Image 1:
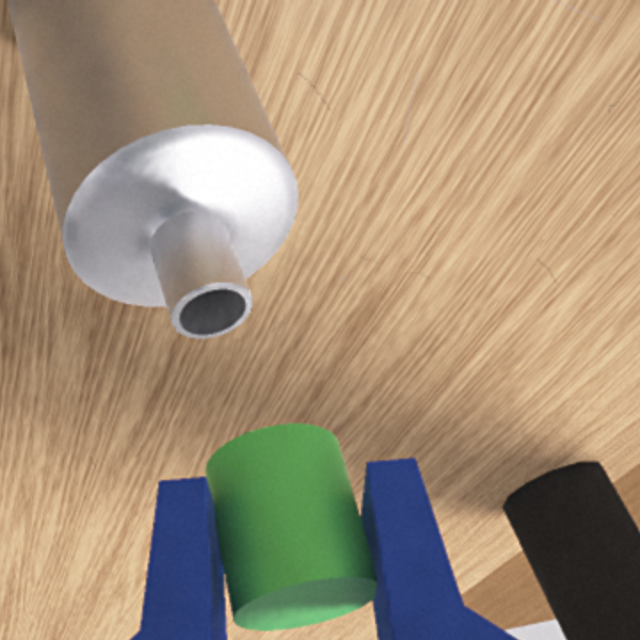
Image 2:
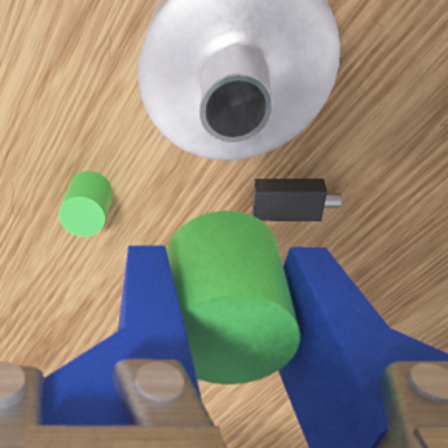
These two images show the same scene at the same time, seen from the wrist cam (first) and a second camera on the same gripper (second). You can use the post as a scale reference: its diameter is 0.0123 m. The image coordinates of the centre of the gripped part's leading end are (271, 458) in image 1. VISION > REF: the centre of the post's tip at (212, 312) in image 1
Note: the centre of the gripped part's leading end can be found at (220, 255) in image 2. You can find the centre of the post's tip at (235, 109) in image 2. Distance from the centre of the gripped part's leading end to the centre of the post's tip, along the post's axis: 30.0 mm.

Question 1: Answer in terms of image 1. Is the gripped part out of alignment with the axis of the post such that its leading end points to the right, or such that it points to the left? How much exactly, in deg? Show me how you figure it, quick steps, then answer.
Leading end at (271, 458)
10 mm back along its center line: (290, 536)
If it were straight, that would be at (298, 534)
The difference has a component of 7.8 px to the left
At about 9.02 px/mm, that's 7.8 / 9.02 = 0.9 mm
Its tail end leans asin(0.9 / 10) = 5° that way, so its leading end points to the right
=> 5 degrees right
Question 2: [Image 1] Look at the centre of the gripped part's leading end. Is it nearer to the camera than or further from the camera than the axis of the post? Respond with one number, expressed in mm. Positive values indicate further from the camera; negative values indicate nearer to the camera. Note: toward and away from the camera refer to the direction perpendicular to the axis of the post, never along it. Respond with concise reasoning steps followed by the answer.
Image 1: leading end at (271, 458), post at (212, 312)
Image 2: leading end at (220, 255), post at (235, 109)
Let g be the gap along the axis, d the offset away from image 1's camera, and s the offset to the right in image 1
s ≈ 1.1 mm
In image 1 it looks 18.2 mm out along the axis: 0.8 g + 0.6 d = 18.2
In image 2 it looks 20.2 mm out along the axis: 0.39 g - 0.91 d - 0.14 s = 20.2
Solving: g = 29.9 mm, d = -9.5 mm
=> -9.5
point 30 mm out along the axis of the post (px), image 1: (273, 492)
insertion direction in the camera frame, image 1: [-0.27, -0.83, 0.49]
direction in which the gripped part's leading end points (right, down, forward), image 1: [-0.18, -0.85, 0.50]
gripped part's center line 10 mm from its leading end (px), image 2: (226, 300)
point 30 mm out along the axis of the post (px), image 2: (237, 200)
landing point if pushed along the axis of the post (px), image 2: (221, 159)
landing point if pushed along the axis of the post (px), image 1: (206, 269)
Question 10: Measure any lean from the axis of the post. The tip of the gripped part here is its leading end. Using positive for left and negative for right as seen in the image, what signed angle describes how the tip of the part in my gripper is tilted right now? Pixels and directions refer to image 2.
5°
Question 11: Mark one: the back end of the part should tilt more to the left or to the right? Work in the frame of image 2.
left
